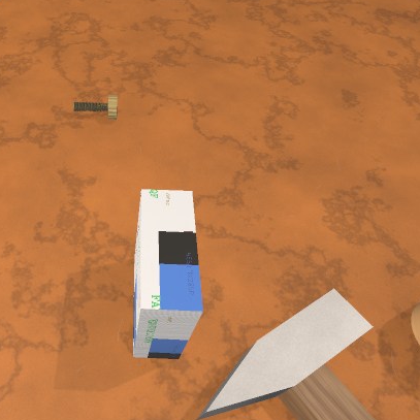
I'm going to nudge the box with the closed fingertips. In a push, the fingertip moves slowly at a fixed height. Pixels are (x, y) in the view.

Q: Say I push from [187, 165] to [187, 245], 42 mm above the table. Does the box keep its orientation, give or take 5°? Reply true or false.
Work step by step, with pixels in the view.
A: In the view, it goes mostly down.
The center of mass is at [160, 278]. Projected to the push's height, it's at [162, 271].
The push's line passes right of the center of mass.
Pushing down, right of the center of mass, turns it clockwise.
Answer: false
